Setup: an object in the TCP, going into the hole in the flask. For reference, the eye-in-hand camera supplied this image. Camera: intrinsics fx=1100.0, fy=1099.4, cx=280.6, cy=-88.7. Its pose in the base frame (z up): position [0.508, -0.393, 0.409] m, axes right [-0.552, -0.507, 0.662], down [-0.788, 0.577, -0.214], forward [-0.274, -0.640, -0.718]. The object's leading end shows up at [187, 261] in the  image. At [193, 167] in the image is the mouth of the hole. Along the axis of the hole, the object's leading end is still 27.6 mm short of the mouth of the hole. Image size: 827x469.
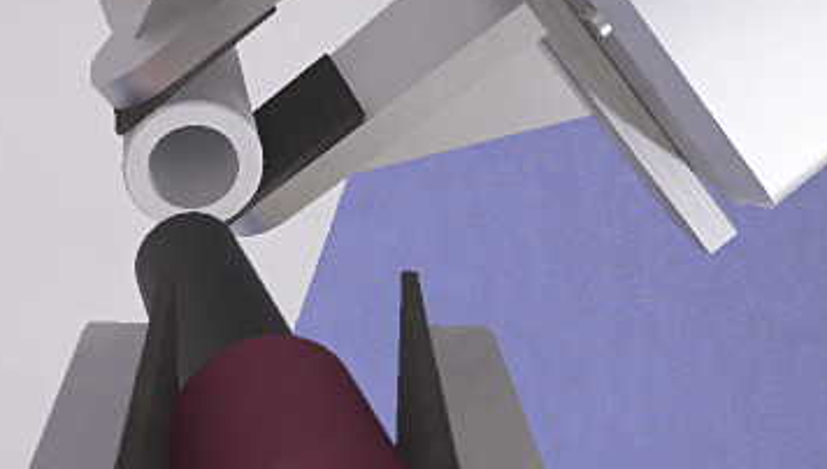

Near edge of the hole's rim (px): [189, 125]
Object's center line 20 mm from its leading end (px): [237, 372]
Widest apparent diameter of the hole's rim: 92 px
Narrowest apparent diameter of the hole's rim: 83 px
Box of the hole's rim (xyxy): [147, 125, 238, 208]
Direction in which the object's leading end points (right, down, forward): [-0.29, -0.17, 0.94]
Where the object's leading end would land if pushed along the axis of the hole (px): [177, 140]
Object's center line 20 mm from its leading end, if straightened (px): [198, 393]

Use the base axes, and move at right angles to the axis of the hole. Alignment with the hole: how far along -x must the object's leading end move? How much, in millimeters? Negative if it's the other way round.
+4

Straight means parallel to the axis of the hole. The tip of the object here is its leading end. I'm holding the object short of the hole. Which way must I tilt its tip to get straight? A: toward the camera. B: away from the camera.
A

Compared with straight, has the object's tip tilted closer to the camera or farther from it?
Farther from the camera.

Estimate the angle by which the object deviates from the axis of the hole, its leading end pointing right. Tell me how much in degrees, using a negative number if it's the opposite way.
-10

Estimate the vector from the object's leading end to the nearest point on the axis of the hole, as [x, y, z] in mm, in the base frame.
[-4.3, 0.4, -0.3]

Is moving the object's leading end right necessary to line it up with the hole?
Yes

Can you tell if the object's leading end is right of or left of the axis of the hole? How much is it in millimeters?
2 mm left

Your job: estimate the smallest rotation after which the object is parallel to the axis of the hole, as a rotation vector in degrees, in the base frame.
[-10, 1, -1]

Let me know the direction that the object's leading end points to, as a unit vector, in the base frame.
[0.03, -0.55, -0.83]

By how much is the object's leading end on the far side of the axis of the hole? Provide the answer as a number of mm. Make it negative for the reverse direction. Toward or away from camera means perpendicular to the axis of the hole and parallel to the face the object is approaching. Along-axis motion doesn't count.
-4

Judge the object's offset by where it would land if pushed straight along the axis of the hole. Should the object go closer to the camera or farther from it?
Farther
